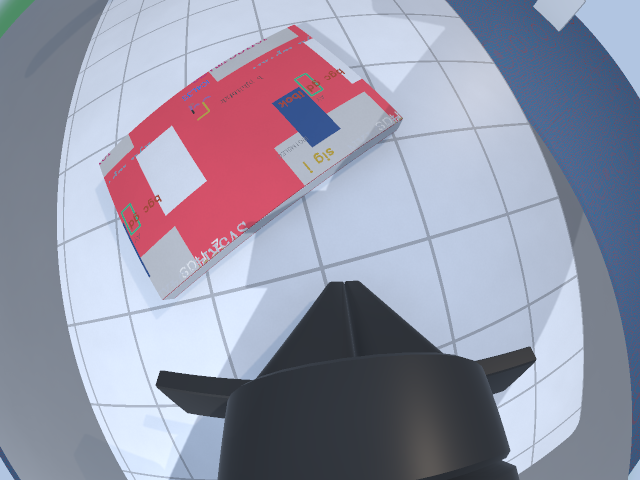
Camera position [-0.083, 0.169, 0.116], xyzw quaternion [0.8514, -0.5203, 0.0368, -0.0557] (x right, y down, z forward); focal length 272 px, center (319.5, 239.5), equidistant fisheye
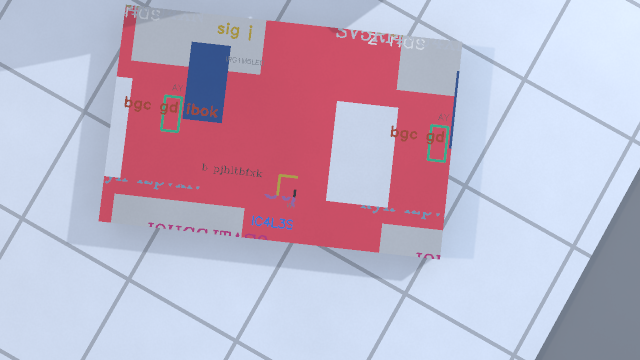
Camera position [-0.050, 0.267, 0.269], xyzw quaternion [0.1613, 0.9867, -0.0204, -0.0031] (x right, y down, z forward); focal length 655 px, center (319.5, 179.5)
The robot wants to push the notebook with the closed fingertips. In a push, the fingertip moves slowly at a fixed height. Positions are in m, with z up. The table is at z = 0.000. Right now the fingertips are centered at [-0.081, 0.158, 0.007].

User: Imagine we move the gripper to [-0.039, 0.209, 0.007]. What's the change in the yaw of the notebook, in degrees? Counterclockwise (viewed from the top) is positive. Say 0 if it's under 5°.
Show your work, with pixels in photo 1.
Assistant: The push goes from [343, 284] to [282, 146].
In photo 1, it goes mostly up.
The center of mass is at [232, 137].
The push's line passes right of the center of mass.
Pushing up, right of the center of mass, turns it counterclockwise.
Answer: 11

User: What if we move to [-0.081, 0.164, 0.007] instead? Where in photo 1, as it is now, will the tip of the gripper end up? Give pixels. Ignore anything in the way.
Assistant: [330, 277]

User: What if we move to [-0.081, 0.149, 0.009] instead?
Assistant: [364, 294]

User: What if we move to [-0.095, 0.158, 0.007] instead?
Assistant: [328, 315]

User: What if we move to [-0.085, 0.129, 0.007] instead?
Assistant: [400, 323]

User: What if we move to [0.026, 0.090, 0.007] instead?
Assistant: [530, 159]
